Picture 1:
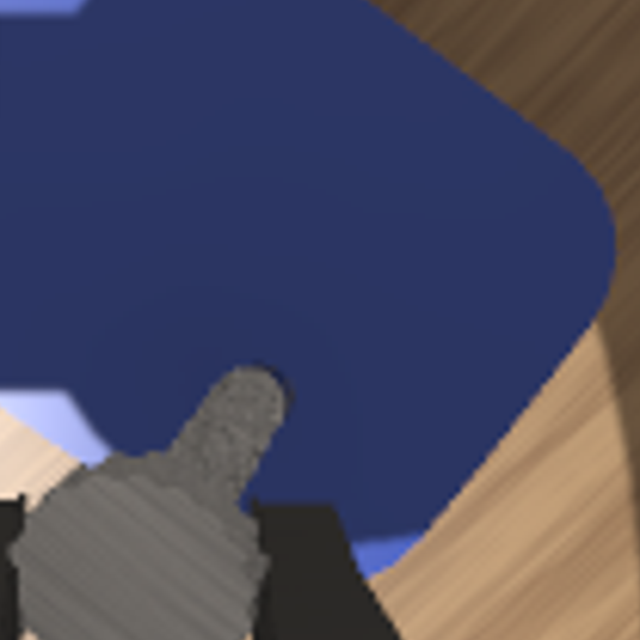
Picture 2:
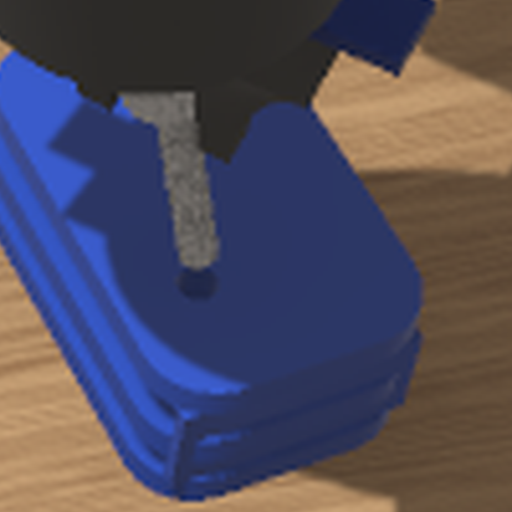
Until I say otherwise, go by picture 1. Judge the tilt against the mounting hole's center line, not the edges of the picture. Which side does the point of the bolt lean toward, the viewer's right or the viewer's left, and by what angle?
The viewer's right, 14°
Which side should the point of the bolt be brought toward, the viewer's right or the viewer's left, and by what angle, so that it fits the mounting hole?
The viewer's left, 14°
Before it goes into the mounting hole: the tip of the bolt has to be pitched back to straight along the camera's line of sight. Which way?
Toward the lens
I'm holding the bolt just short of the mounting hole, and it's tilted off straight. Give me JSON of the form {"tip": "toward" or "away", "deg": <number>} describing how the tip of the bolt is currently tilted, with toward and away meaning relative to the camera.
{"tip": "away", "deg": 4}
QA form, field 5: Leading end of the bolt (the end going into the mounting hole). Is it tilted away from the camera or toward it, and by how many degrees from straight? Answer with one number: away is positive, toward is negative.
4°
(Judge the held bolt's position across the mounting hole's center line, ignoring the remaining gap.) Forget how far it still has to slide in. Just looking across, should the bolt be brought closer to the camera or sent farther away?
farther away
